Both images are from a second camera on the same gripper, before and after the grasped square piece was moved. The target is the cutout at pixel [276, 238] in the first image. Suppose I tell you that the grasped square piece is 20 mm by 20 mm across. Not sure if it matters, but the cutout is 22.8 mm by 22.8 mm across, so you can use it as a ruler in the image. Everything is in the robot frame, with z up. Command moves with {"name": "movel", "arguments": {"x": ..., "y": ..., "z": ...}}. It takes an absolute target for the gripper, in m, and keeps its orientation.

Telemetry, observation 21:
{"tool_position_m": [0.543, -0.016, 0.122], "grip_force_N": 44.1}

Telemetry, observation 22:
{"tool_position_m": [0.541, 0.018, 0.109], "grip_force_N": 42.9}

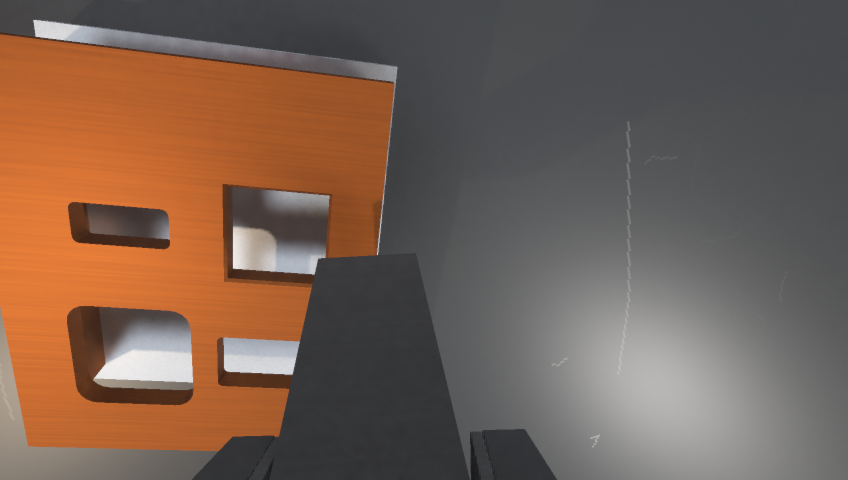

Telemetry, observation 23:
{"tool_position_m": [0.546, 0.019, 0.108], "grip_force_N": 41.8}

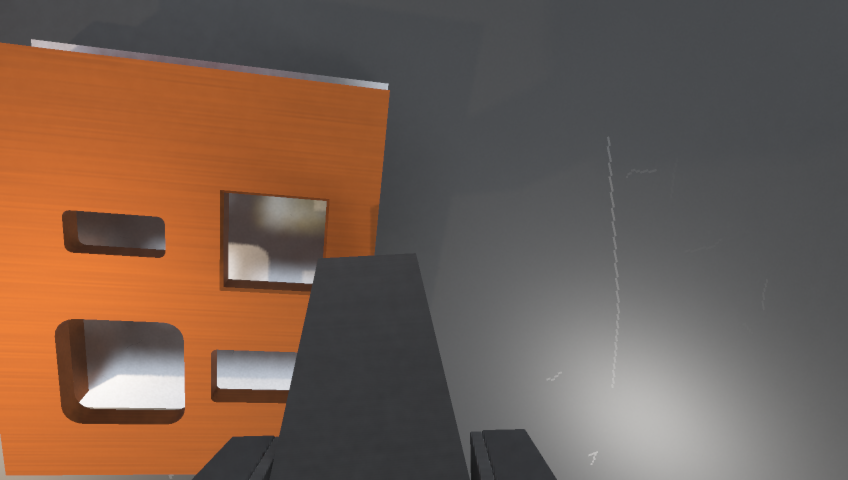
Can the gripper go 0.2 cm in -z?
{"name": "movel", "arguments": {"x": 0.546, "y": 0.019, "z": 0.106}}
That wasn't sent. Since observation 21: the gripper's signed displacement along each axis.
[0.003, 0.035, -0.014]
